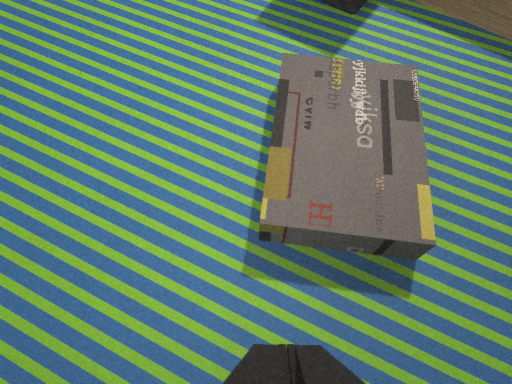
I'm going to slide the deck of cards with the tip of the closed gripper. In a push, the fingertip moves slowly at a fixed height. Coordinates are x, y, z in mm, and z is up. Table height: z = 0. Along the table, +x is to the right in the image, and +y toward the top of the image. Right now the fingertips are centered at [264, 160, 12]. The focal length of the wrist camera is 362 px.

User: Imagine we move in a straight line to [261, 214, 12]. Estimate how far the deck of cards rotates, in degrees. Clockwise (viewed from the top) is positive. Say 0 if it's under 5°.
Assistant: 9

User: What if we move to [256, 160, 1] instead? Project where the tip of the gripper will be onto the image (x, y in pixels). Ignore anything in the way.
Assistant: [258, 354]
